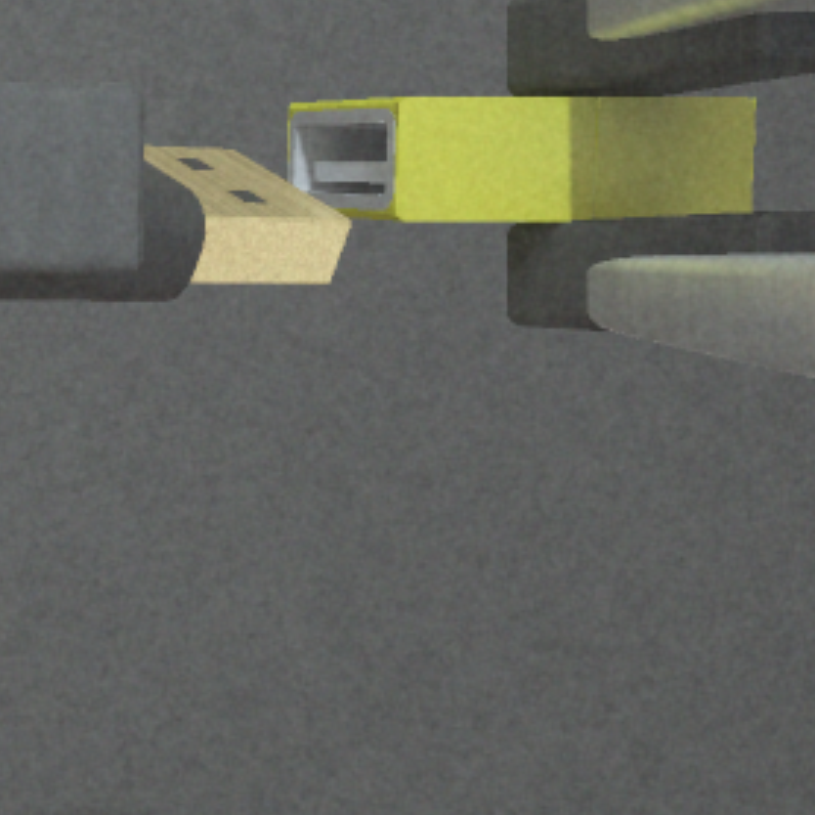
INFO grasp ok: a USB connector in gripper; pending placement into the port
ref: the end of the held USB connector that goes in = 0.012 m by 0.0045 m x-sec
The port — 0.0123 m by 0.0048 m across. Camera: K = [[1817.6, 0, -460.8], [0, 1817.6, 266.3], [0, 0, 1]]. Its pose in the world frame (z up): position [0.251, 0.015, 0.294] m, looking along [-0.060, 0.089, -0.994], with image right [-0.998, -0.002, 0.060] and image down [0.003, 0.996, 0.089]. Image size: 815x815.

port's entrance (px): [338, 158]
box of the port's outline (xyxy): [294, 122, 388, 196]
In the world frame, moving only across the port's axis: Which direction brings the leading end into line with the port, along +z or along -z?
-z
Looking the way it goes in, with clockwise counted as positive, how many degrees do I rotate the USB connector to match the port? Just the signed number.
-22
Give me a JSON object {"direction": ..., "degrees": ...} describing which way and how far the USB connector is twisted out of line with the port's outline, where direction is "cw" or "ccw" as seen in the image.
{"direction": "cw", "degrees": 22}
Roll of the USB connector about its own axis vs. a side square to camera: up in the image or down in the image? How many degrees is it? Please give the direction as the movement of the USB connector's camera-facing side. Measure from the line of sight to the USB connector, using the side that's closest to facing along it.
down, 23°
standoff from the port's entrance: 7 mm
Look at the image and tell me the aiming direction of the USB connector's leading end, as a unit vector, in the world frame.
[-0.96, 0.04, -0.29]
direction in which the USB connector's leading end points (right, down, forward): [0.94, 0.01, 0.35]
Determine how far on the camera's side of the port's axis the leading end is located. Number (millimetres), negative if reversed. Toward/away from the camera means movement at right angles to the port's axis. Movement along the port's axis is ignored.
5
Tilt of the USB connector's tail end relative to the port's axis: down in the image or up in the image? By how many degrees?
up, 2°
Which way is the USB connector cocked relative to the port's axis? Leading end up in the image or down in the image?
down
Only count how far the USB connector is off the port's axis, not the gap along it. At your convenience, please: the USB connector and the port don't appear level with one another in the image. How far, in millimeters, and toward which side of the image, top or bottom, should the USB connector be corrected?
Toward the top, 4 mm
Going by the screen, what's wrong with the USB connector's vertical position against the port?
It's low
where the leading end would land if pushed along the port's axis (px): [377, 214]
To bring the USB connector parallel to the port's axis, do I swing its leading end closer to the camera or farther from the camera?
closer
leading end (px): [280, 214]
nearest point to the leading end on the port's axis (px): [245, 158]
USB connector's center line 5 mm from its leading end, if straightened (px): [206, 214]
